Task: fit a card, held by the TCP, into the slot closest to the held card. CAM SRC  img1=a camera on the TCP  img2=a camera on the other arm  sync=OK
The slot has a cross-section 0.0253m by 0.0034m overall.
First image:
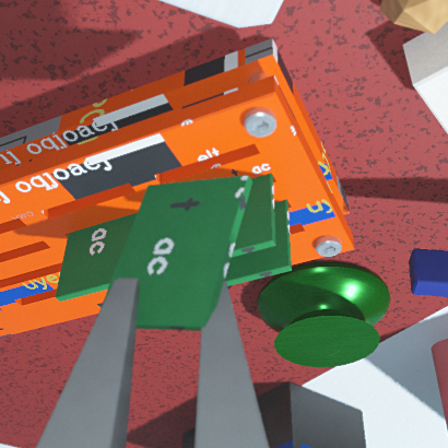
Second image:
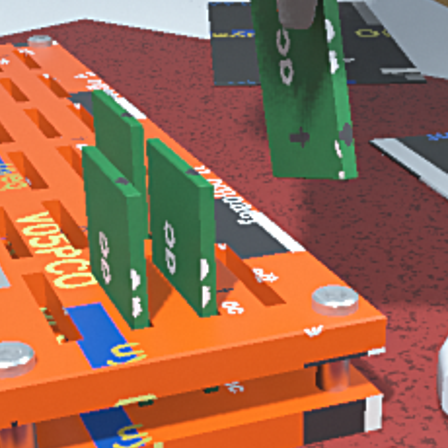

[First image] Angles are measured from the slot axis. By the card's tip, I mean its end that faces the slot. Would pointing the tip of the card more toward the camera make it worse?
Yes
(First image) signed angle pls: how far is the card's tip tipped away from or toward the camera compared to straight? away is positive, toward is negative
-9°
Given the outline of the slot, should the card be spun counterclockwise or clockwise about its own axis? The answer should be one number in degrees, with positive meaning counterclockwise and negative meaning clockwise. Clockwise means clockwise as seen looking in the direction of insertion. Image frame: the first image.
-2
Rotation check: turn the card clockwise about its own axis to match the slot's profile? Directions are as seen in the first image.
yes
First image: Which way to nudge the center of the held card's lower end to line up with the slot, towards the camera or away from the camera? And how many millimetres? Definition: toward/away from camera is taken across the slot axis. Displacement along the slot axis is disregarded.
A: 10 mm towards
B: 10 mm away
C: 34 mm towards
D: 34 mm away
B
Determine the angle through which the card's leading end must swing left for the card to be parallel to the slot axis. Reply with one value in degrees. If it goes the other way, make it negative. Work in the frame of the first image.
+13
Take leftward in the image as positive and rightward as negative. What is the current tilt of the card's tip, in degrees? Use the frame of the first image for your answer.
-13°
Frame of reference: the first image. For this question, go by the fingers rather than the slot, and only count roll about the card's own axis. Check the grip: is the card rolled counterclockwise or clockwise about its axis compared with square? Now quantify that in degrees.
27 deg counterclockwise
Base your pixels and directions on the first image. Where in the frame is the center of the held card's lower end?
(198, 182)
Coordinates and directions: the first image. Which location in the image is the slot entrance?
(206, 164)
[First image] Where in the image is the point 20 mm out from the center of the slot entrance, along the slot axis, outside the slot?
(202, 233)
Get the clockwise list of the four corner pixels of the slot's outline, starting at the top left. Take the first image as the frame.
(153, 175), (254, 143), (260, 153), (160, 184)
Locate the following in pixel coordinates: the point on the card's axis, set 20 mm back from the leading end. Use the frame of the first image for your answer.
(169, 268)
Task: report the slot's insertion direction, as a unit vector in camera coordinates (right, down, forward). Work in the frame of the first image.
[0.00, -0.78, 0.63]
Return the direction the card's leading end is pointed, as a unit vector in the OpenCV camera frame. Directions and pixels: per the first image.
[0.24, -0.83, 0.50]
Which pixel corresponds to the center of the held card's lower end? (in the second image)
(312, 178)
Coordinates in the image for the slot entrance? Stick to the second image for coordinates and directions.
(244, 273)
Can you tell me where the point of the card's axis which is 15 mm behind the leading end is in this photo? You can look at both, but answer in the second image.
(299, 74)
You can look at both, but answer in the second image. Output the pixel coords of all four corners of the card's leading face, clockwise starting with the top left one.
(273, 177), (285, 175), (357, 178), (344, 180)
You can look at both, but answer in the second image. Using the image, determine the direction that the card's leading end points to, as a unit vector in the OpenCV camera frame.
[0.13, 0.96, 0.23]
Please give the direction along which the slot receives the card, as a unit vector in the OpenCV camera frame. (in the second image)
[0.00, 0.89, 0.46]
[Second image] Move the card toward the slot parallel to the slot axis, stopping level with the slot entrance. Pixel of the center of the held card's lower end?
(310, 272)
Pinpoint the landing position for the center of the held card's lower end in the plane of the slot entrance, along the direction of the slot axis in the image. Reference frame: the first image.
(201, 131)
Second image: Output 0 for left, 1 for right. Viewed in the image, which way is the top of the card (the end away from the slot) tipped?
0
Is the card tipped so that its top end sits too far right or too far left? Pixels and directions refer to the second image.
left
